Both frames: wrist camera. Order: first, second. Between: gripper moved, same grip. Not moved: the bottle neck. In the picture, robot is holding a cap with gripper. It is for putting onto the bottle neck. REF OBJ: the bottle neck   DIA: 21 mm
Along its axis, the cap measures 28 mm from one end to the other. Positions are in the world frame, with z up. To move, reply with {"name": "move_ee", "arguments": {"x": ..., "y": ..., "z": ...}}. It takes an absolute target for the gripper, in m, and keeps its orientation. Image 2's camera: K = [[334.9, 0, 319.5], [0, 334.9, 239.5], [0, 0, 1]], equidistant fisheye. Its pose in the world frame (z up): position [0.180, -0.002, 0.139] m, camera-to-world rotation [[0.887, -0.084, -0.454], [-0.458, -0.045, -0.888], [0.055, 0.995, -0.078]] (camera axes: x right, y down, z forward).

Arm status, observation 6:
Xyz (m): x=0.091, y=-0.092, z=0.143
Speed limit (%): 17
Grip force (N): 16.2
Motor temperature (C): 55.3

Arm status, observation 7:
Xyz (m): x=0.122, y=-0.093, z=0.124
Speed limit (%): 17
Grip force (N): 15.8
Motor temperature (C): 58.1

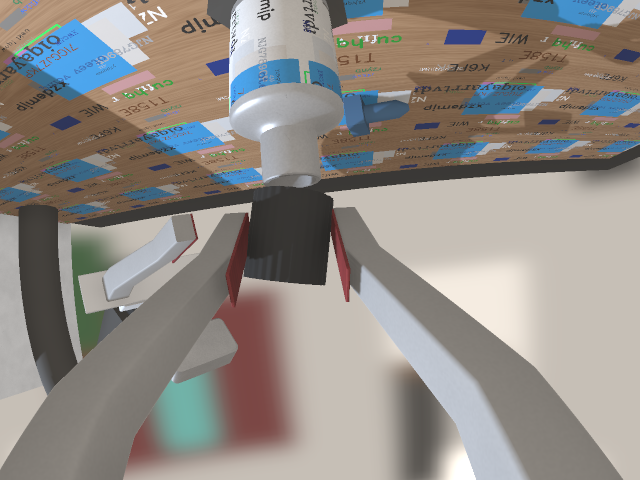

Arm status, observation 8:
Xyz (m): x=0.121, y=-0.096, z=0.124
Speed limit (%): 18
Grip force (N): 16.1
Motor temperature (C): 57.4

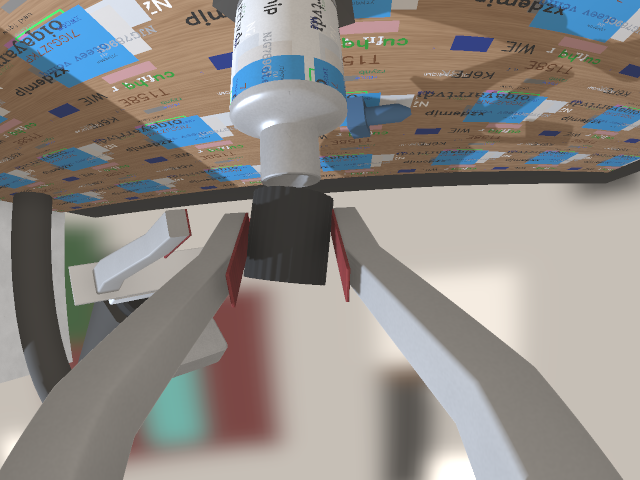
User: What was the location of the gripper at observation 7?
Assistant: x=0.122, y=-0.093, z=0.124
